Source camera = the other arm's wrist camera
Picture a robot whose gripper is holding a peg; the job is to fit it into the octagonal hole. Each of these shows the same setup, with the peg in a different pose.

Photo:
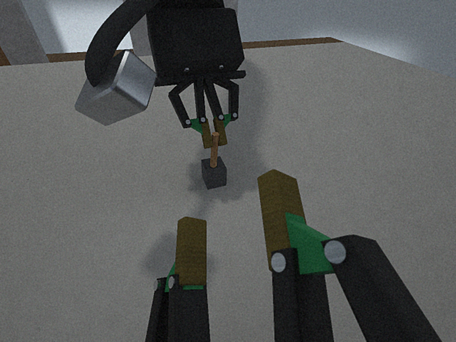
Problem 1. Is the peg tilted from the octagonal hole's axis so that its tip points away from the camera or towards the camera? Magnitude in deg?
0°

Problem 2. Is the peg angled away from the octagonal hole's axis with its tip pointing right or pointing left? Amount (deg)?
3° left

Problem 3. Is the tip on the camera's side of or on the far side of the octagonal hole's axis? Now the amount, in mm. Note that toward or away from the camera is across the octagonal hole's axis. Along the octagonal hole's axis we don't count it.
0.1 mm to the far side
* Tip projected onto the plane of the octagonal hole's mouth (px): (213, 165)
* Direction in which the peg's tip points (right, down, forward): [-0.10, 0.74, 0.66]
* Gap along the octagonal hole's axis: 0.4 mm

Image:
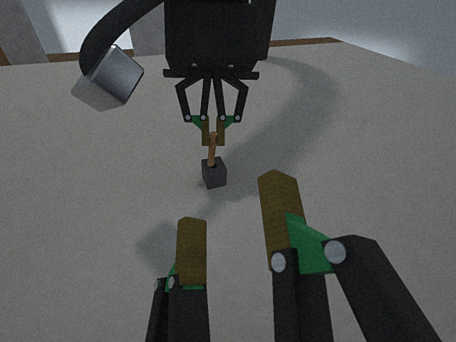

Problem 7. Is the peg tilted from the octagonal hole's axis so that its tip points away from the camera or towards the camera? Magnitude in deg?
3° away

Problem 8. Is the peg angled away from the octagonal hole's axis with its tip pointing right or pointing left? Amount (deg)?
5° left

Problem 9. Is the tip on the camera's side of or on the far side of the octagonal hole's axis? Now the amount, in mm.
0.9 mm to the far side
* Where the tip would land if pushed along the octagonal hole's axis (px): (210, 165)
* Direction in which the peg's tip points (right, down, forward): [-0.13, 0.71, 0.70]
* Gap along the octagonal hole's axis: 2.0 mm

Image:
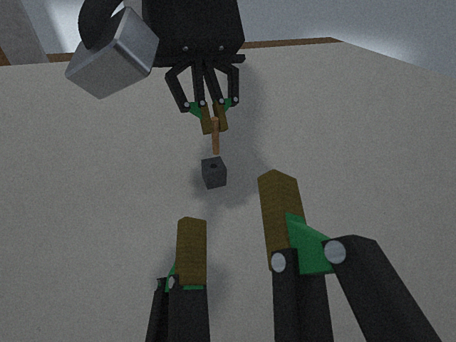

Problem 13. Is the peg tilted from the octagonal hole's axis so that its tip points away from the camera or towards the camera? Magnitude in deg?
2° away

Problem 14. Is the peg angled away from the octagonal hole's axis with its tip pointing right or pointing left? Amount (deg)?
2° right

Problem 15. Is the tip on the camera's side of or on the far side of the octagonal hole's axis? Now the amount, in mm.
0.6 mm to the far side
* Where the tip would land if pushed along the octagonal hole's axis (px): (216, 165)
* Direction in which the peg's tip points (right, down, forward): [0.00, 0.72, 0.70]
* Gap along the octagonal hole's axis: 18.3 mm

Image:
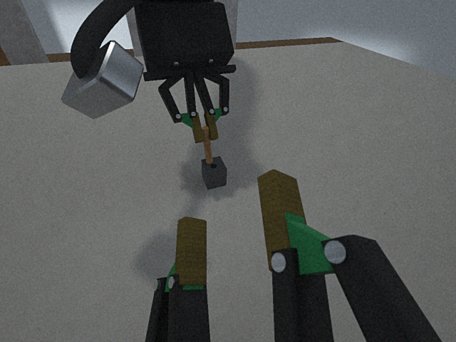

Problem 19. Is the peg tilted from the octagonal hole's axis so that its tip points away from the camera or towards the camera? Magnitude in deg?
4° towards

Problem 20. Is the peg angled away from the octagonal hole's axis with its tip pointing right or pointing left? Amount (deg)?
5° right

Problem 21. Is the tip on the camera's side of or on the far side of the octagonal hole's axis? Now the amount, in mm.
2.9 mm to the far side
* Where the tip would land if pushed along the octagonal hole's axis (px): (209, 164)
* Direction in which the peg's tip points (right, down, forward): [0.06, 0.79, 0.61]
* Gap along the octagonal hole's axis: 3.9 mm

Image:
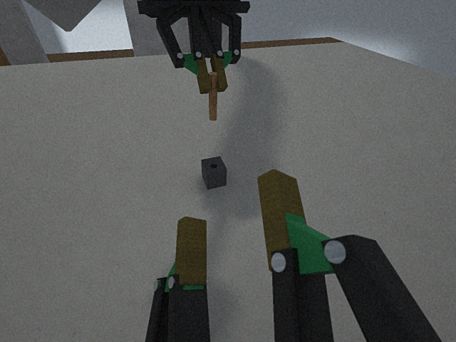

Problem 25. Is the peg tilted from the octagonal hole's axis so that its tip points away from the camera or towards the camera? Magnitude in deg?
0°

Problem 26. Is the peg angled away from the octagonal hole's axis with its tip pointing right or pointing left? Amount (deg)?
0°

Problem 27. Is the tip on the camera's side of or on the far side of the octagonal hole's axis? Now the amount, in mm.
0.0 mm
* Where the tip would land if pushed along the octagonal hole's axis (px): (213, 166)
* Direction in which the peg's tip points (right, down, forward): [-0.04, 0.74, 0.67]
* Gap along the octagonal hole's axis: 59.6 mm
